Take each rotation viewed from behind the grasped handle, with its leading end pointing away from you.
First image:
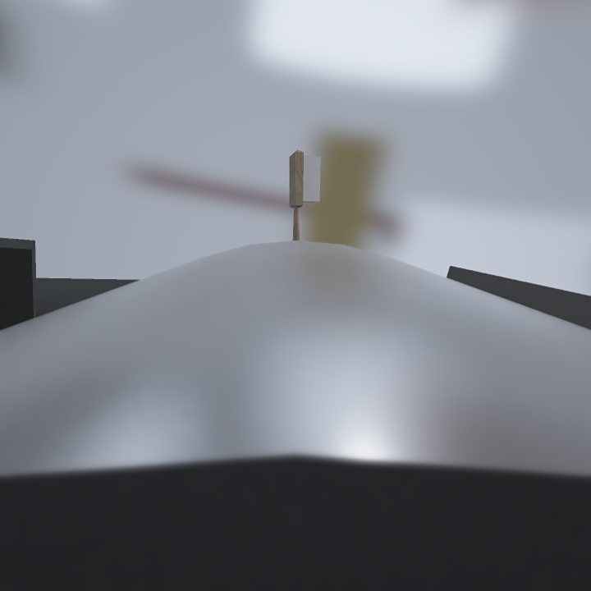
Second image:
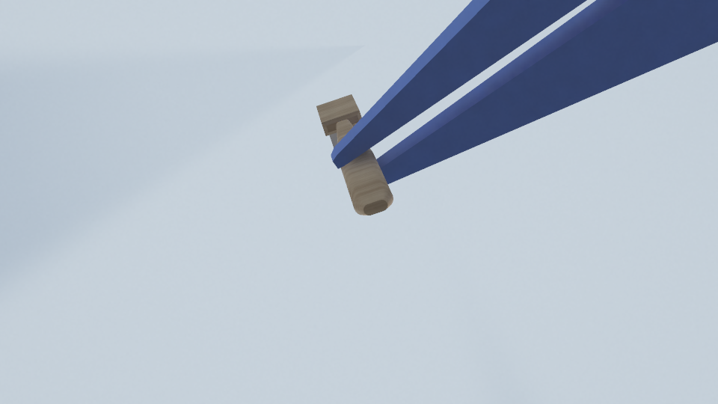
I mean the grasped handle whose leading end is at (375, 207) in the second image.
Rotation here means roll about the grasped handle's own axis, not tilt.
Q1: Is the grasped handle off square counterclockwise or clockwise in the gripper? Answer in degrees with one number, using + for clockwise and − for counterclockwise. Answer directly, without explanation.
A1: -17
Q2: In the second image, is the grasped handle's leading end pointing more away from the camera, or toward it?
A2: Toward
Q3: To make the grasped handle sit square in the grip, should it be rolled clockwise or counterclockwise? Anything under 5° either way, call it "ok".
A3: Clockwise
